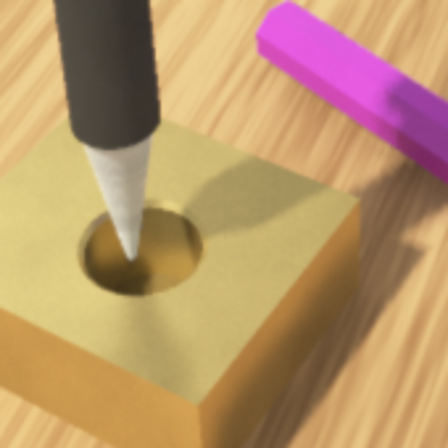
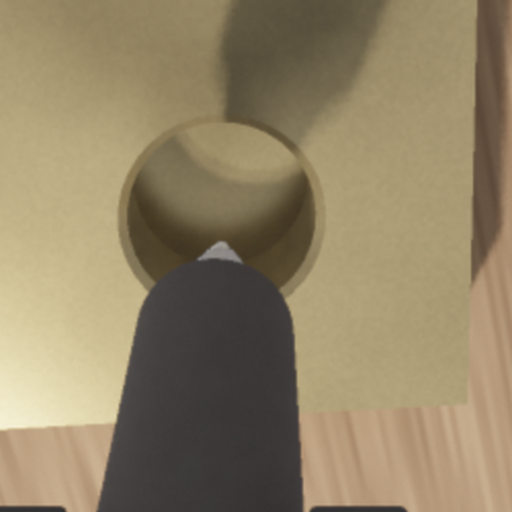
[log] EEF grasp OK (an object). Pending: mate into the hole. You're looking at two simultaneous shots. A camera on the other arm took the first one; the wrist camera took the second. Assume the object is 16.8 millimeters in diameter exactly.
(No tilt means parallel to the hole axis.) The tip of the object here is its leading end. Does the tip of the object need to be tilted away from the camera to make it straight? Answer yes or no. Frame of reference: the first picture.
yes

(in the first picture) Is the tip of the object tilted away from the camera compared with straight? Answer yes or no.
no

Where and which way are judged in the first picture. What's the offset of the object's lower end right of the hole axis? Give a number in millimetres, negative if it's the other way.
-2.3

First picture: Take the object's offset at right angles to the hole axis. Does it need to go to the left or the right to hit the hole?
right

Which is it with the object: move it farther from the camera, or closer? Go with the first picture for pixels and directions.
Move it farther from the camera, 2.4 mm.

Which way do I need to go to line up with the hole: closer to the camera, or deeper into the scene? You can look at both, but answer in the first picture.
Deeper into the scene.

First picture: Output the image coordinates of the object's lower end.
(131,256)

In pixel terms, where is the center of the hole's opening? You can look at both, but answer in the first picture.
(142,246)

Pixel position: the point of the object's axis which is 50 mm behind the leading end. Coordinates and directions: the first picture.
(107,52)

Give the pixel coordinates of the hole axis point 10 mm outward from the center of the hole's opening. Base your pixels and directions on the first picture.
(139,209)

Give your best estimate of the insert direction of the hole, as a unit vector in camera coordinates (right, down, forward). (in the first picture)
[0.01, 0.85, 0.53]

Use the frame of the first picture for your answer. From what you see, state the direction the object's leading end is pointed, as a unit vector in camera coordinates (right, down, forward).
[0.02, 0.86, 0.50]

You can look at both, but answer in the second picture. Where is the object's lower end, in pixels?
(221,248)

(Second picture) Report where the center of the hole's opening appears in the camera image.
(221,221)

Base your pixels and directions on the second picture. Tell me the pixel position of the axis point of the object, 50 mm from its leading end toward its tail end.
(210,386)

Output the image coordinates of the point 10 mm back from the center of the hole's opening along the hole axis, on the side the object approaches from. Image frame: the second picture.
(222,244)

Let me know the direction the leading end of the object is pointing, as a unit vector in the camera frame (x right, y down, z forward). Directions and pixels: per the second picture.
[0.04, -0.47, 0.88]

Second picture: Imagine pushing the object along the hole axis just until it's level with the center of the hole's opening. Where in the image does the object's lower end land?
(221,247)

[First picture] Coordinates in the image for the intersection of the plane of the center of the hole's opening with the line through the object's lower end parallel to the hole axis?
(132,257)
